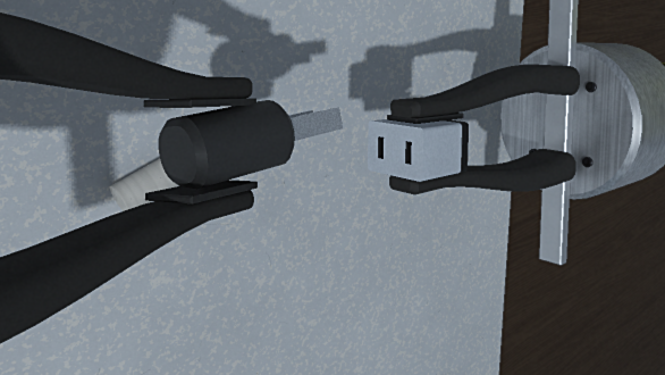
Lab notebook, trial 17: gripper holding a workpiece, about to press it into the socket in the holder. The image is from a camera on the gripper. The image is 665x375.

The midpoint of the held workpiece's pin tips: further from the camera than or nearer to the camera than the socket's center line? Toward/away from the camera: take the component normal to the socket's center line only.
Nearer

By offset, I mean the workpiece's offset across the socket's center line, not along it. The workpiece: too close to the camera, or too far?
Too close
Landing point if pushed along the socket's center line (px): (396, 112)

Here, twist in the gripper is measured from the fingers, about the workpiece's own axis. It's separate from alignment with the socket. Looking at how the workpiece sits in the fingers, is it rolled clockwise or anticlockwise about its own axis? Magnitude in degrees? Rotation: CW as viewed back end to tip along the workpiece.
Anticlockwise, 5.2 degrees
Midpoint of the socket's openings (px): (394, 150)
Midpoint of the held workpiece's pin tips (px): (326, 119)
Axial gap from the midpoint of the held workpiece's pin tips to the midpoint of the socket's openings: 30.2 mm

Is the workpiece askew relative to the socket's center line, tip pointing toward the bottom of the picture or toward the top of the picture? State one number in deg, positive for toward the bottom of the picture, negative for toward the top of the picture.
-6.0

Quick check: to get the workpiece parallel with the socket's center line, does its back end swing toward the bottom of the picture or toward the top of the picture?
Up

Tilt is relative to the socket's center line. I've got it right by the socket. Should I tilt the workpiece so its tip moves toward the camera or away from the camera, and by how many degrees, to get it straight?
Tip away from the camera, 2.8°
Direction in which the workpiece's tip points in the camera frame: [0.70, -0.16, 0.69]

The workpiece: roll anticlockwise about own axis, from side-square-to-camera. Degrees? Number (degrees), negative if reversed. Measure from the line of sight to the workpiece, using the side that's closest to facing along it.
-4.5

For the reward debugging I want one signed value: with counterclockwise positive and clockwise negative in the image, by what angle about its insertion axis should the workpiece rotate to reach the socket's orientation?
-9.7°

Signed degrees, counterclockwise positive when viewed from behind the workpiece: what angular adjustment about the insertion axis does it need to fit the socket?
-9.7
